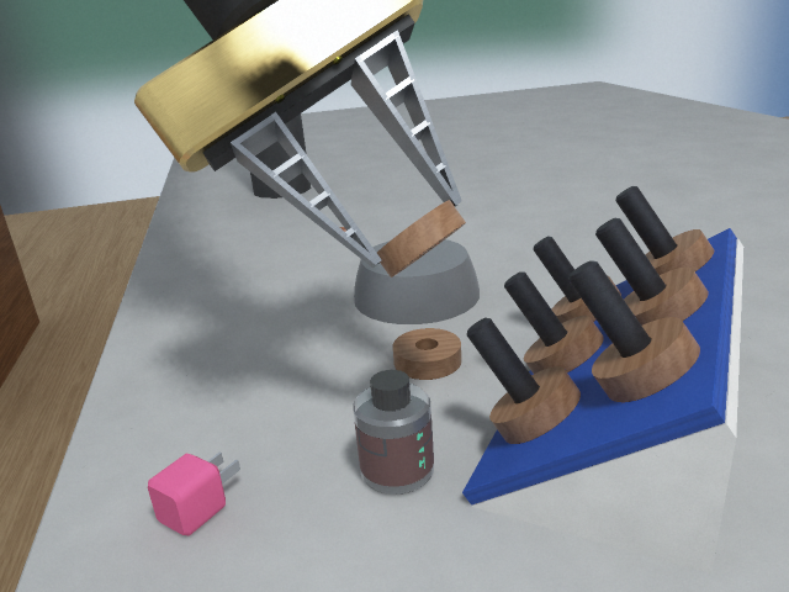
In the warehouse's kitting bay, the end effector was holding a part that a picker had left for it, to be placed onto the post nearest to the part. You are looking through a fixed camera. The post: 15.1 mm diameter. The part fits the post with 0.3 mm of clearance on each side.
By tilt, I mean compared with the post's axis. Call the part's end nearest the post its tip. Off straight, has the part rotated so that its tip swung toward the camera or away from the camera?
Toward the camera
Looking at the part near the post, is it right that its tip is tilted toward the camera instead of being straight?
Yes
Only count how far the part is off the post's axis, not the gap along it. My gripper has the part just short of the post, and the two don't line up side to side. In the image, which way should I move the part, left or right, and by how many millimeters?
Left, 2 mm
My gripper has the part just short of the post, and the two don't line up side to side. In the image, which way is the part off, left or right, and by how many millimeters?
Right, 2 mm
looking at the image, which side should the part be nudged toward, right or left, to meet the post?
left
